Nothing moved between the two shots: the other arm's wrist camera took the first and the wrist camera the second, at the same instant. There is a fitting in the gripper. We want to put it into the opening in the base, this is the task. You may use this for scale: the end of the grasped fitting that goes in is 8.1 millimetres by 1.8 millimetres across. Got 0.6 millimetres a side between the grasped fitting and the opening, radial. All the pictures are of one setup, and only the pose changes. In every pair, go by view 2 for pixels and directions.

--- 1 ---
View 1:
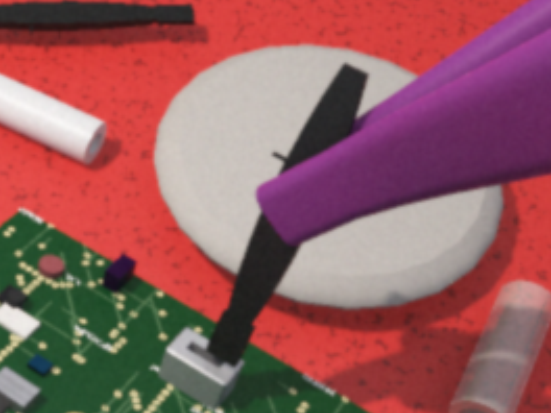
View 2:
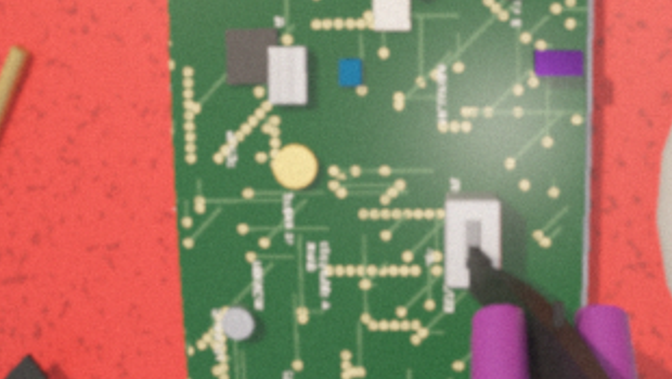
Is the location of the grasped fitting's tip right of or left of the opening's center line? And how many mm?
0.1 mm left
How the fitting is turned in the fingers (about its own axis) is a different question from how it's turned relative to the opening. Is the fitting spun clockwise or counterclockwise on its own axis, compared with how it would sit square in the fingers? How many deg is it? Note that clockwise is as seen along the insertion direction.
0°
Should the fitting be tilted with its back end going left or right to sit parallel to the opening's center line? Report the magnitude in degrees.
11° left
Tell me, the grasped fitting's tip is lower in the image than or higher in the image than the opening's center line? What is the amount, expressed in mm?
3.7 mm lower
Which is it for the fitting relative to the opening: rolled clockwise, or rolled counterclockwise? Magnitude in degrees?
0°
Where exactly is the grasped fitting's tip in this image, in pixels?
(472, 267)
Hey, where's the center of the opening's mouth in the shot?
(473, 244)
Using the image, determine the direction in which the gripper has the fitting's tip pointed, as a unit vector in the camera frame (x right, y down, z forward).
[-0.20, -0.23, 0.95]

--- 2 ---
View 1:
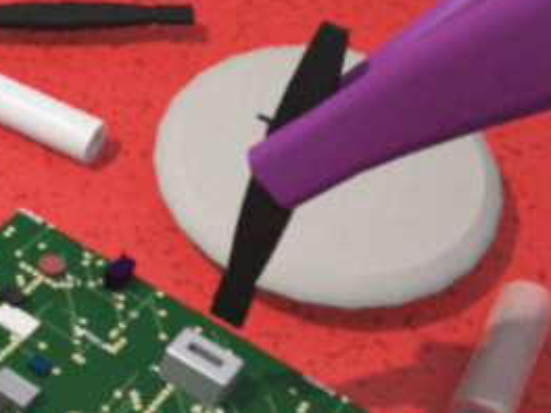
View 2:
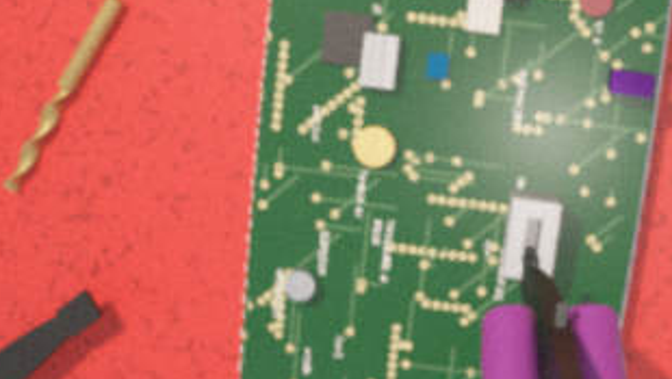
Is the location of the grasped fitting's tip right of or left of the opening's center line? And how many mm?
1.3 mm left
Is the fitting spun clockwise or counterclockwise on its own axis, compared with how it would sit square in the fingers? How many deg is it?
6° clockwise
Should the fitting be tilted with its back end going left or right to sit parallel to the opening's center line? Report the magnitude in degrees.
2° left
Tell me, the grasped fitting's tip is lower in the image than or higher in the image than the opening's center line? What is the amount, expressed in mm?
1.6 mm lower
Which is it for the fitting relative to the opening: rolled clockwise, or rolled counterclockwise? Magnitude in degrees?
1° counterclockwise
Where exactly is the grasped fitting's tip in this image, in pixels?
(527, 267)
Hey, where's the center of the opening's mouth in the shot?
(531, 241)
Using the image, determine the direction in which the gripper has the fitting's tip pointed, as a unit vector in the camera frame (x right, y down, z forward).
[0.00, -0.23, 0.97]

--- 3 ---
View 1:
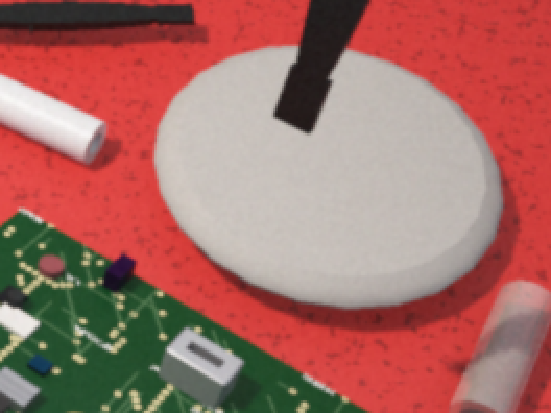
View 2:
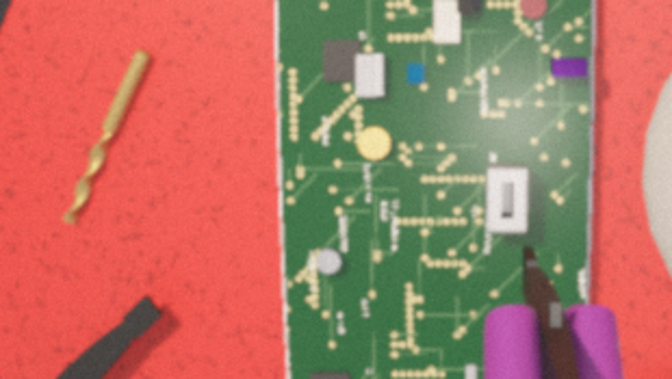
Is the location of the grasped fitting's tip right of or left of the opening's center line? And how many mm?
0.0 mm
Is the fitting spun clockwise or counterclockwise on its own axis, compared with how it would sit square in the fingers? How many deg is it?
0°
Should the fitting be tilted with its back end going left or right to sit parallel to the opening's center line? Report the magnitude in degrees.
0°
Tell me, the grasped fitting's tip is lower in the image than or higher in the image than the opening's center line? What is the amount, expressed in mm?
0.0 mm
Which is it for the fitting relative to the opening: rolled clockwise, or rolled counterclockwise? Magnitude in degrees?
0°
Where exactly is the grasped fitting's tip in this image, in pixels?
(527, 267)
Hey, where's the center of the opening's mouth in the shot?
(507, 200)
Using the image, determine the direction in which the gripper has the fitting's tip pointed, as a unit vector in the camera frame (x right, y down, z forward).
[0.00, -0.23, 0.97]

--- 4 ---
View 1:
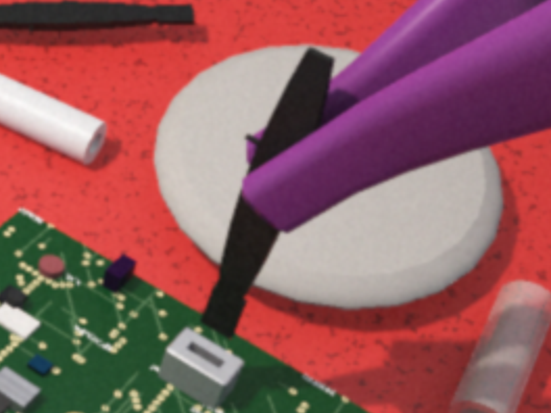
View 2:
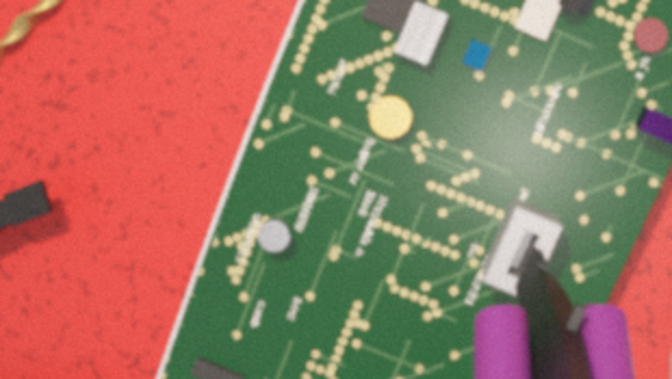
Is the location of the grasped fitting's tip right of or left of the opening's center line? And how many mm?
0.4 mm right
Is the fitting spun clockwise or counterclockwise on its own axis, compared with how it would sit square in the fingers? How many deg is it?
23° clockwise
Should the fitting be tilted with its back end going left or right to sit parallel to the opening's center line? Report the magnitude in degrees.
0°
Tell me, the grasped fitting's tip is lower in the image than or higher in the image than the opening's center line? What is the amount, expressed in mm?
0.4 mm lower
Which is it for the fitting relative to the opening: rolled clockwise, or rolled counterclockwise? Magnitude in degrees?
0°
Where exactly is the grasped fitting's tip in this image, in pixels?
(528, 267)
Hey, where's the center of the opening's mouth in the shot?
(523, 254)
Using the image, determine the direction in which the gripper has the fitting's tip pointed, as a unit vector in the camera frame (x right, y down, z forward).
[0.00, -0.23, 0.97]

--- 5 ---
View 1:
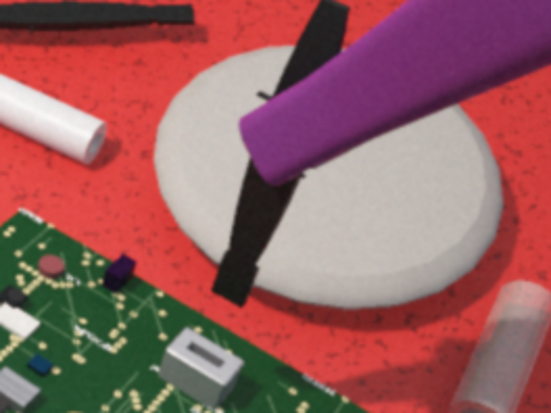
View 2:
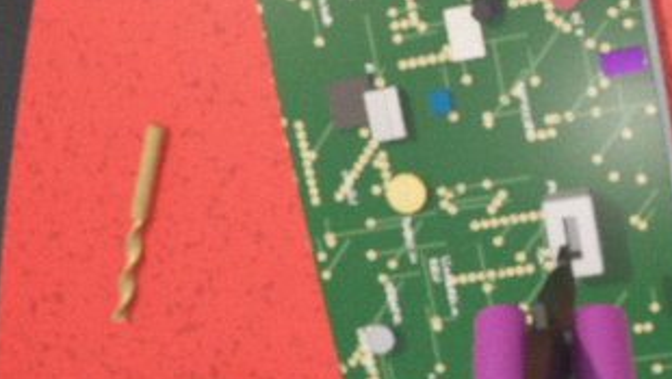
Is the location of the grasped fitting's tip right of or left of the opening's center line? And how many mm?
0.1 mm left
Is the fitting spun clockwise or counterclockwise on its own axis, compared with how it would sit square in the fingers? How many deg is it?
11° counterclockwise
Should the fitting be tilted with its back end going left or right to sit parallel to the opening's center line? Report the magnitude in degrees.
0°
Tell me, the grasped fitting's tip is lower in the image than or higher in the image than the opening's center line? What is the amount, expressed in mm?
0.3 mm lower
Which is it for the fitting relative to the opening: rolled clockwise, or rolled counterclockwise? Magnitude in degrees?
0°
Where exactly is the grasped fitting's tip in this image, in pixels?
(568, 265)
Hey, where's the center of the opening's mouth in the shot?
(572, 238)
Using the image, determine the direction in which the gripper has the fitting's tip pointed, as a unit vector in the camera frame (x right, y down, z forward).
[0.16, -0.24, 0.96]

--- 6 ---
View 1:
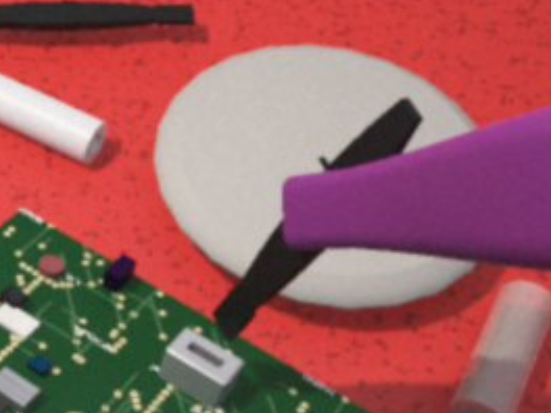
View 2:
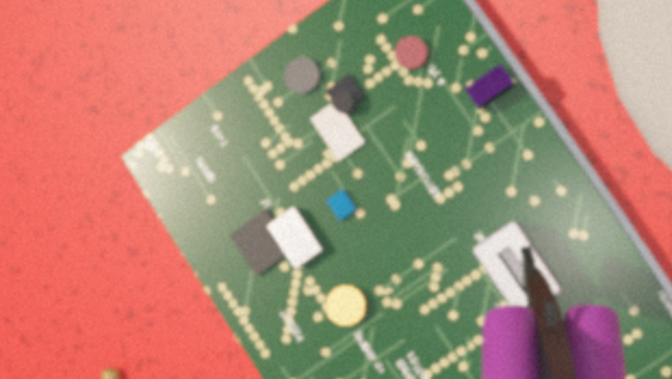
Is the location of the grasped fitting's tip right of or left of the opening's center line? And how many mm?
2.4 mm right
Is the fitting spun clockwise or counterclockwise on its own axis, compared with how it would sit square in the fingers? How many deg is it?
5° counterclockwise
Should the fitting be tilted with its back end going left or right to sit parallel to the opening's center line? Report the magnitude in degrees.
7° left
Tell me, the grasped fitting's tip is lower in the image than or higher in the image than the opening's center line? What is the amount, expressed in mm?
0.7 mm higher
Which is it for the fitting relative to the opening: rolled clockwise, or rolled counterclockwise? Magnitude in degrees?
30° clockwise
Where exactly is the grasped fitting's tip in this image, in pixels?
(526, 267)
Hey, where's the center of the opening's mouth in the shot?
(516, 269)
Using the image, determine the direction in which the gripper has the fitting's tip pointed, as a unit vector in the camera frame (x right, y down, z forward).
[0.00, -0.23, 0.97]
